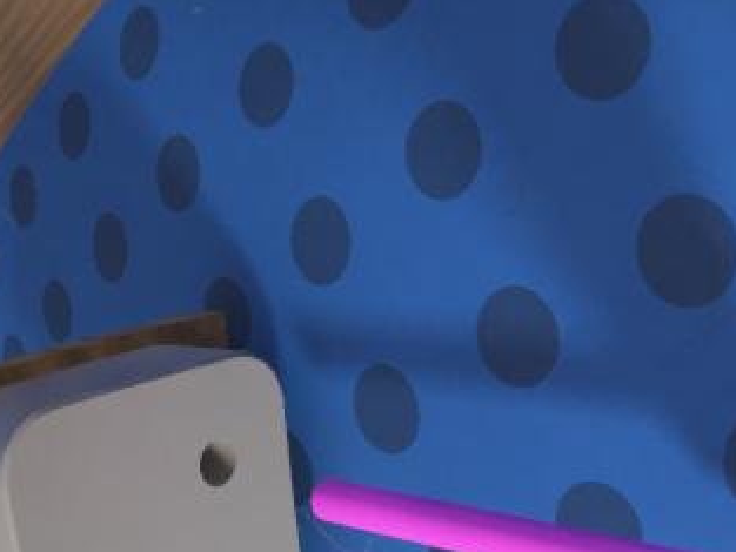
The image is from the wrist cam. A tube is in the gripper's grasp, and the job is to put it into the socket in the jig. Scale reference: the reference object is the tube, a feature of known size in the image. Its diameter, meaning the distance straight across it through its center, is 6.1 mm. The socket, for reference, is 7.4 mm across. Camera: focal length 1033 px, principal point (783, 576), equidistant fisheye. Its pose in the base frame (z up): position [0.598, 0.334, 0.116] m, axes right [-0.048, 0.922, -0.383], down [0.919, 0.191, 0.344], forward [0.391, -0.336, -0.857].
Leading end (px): (326, 499)
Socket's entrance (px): (218, 463)
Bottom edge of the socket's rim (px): (213, 486)
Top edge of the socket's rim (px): (223, 439)
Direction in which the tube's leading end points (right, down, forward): [-0.92, -0.19, 0.34]
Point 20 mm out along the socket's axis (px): (301, 480)
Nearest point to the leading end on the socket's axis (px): (302, 480)
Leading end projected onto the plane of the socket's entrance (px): (242, 480)
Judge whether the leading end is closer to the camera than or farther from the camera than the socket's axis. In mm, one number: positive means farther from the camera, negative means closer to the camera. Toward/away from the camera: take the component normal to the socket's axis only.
6
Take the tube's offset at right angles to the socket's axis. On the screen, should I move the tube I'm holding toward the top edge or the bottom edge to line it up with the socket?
top
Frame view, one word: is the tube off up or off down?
down
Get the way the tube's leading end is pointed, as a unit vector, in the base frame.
[0.00, -1.00, 0.00]
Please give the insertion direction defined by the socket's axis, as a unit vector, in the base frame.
[0.00, -1.00, 0.00]
